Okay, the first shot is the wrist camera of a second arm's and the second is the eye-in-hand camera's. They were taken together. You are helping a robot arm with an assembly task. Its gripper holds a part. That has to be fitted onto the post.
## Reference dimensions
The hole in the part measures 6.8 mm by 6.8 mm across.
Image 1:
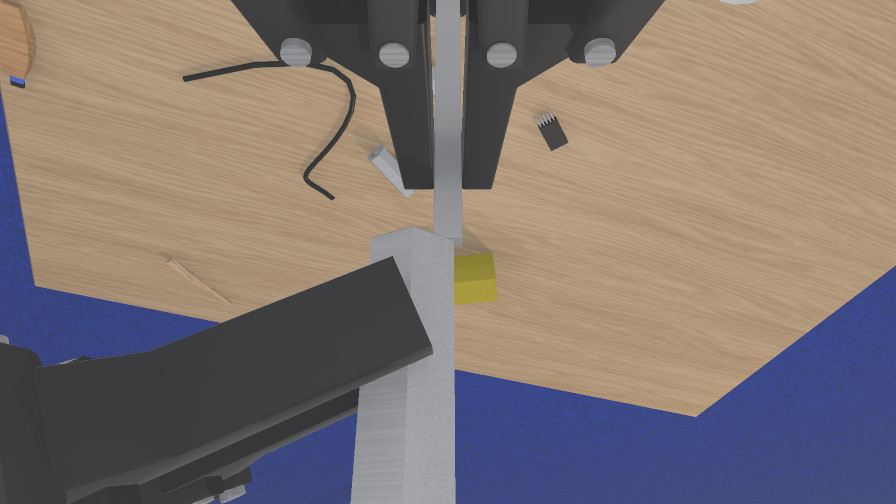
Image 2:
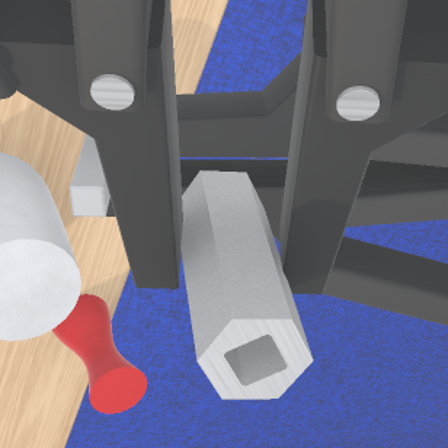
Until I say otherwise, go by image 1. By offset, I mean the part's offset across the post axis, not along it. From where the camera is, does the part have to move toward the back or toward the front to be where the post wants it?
back

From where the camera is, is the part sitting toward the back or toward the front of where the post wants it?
front

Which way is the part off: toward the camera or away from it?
Toward the camera, 24 mm.

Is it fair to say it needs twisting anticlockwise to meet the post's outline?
No

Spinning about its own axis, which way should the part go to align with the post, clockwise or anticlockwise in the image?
It should go clockwise.

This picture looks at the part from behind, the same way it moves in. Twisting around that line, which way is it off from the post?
Counterclockwise.

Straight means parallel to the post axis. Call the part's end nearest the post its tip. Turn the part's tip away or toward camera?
toward

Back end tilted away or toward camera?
toward

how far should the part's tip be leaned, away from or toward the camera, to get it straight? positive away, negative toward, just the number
-7°

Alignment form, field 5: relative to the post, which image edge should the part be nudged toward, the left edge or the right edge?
Right edge

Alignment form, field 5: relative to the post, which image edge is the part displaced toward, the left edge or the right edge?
Left edge
